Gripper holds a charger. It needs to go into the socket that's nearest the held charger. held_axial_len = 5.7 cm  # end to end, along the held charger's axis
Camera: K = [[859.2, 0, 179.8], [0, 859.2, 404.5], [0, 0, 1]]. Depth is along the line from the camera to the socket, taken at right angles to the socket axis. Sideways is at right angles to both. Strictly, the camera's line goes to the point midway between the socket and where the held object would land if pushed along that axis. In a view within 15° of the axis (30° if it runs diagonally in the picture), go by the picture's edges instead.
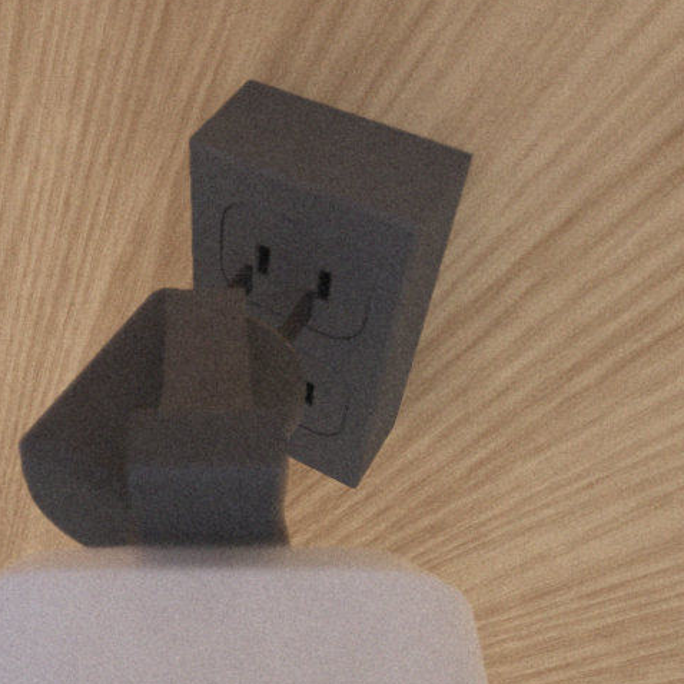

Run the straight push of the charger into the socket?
Yes. It's lined up and straight, so push it straight in.
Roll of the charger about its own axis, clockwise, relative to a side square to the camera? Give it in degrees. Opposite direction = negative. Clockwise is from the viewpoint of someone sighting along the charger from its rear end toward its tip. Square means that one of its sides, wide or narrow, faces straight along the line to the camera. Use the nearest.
-23
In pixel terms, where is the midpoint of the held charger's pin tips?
(280, 288)
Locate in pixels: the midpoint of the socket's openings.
(292, 273)
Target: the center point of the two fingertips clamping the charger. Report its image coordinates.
(206, 381)
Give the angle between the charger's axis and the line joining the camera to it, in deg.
51°
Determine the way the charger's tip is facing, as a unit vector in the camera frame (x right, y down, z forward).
[0.54, -0.69, 0.48]
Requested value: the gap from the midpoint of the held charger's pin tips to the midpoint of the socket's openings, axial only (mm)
4.4 mm
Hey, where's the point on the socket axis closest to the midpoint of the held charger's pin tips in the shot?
(280, 288)
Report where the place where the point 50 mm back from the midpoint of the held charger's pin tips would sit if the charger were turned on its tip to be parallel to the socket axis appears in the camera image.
(122, 487)
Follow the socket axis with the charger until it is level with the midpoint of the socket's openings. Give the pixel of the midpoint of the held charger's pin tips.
(291, 273)
